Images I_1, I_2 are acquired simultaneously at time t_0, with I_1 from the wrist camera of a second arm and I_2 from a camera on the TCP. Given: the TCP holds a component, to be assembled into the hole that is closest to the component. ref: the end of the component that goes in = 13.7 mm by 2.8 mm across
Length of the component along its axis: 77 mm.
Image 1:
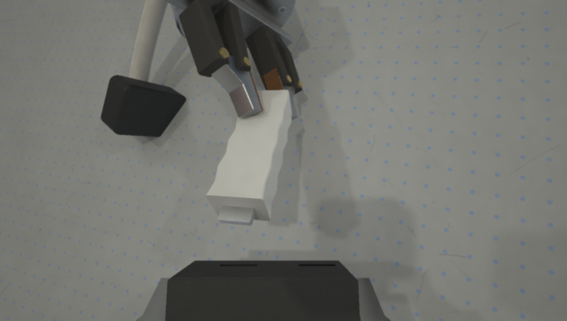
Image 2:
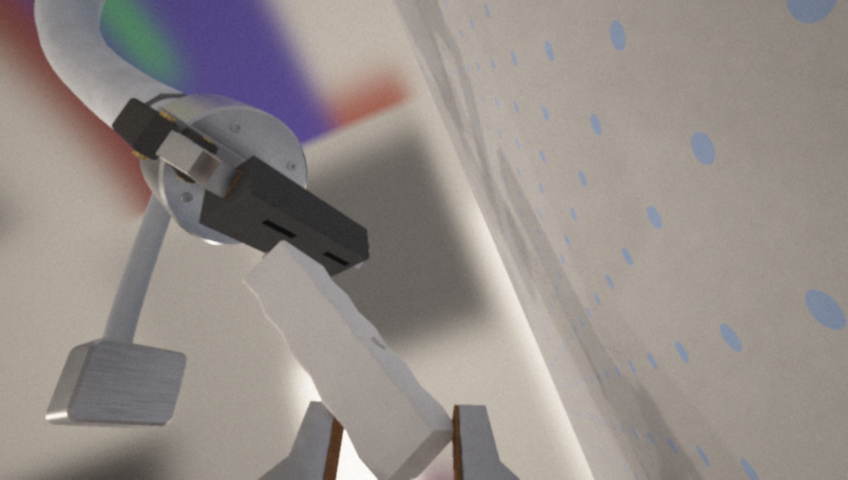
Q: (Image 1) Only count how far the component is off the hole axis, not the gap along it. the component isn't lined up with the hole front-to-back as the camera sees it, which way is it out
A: back, away from the camera
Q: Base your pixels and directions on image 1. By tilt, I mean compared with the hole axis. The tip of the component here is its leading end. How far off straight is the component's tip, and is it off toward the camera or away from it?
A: 29°, toward the camera
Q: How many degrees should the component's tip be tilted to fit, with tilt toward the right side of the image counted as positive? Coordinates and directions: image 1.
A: 14°
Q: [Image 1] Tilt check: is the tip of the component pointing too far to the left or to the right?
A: left
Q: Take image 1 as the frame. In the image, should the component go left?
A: No
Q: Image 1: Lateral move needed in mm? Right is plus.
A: 2 mm
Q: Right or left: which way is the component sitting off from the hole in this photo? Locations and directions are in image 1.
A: left
